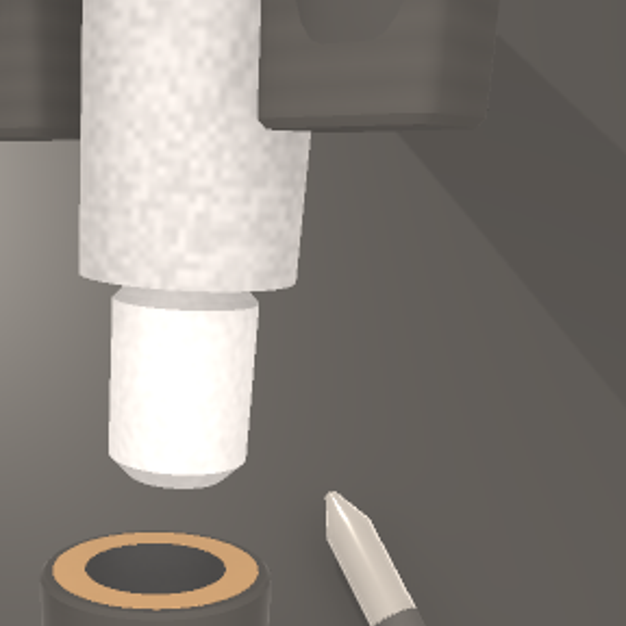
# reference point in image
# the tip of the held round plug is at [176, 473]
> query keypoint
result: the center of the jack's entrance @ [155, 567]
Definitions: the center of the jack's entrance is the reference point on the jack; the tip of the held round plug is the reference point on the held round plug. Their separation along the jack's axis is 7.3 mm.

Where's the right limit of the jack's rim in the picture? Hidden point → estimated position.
[225, 567]
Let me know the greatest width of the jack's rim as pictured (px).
140
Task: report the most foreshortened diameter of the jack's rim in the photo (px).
52
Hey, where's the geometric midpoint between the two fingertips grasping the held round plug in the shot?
[180, 133]
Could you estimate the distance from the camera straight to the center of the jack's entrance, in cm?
7.4 cm
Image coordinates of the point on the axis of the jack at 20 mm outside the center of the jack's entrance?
[156, 296]
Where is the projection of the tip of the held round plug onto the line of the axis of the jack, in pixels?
[155, 474]
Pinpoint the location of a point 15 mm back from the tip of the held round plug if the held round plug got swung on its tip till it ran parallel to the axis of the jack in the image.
[178, 260]
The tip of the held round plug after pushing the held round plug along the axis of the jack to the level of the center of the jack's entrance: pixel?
[174, 565]
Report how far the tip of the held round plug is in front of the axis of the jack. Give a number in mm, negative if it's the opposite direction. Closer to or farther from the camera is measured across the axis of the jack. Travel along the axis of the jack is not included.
-0.4
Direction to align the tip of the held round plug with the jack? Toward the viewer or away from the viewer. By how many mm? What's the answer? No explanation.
0.4 mm toward
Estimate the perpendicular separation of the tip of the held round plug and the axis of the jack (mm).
1.5
